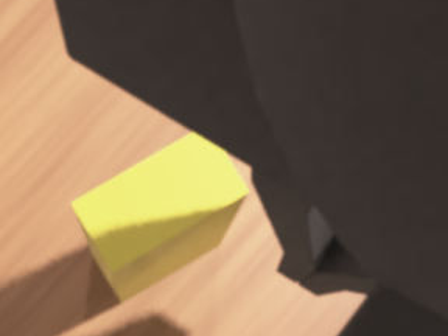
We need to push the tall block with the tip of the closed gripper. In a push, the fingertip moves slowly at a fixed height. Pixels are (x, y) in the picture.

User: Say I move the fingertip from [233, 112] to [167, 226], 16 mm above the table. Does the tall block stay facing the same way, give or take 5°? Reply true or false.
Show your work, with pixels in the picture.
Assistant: In the picture, it goes mostly down.
The center of mass is at [157, 228]. Projected to the push's height, it's at [156, 243].
The push's line passes through the center of mass.
Pushing down, through the center of mass, slides it with almost no turn.
Answer: true
